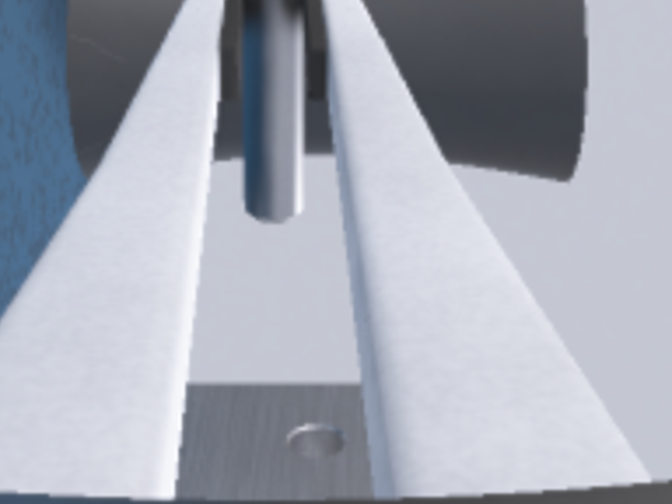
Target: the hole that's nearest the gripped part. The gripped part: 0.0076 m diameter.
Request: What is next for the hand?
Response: Swing the gripped part's rear end 2.9 deg to the far side, pivoting on its tip. Move the gripped part 5.3 mm right. Then guide it straight in.
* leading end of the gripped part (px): [273, 216]
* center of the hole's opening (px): [316, 440]
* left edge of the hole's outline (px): [288, 441]
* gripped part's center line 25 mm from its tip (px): [273, 35]
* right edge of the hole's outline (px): [345, 439]
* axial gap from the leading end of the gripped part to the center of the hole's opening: 35.6 mm
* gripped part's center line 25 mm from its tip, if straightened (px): [268, 32]
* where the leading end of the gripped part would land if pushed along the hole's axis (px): [279, 442]
